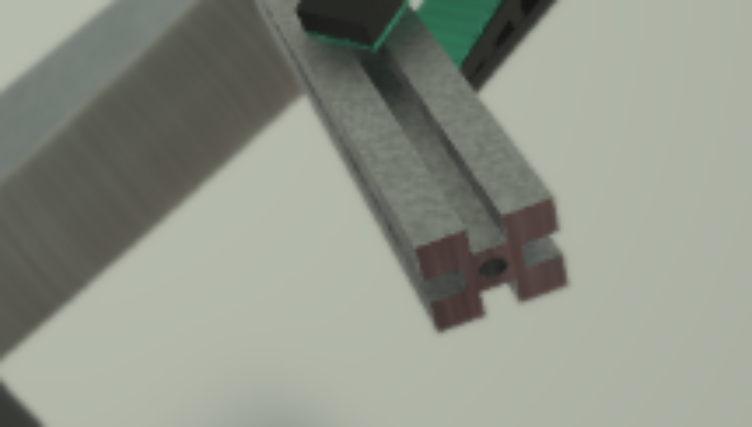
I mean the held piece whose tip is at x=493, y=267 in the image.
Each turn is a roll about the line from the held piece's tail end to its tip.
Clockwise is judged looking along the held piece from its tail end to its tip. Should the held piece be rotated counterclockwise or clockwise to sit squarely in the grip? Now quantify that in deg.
clockwise, 5.9°
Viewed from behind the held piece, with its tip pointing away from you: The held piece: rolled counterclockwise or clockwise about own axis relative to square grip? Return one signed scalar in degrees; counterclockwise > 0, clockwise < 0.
5.9
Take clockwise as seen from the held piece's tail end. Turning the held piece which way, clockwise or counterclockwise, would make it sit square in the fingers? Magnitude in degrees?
clockwise, 5.9°
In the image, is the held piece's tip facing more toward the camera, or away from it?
toward
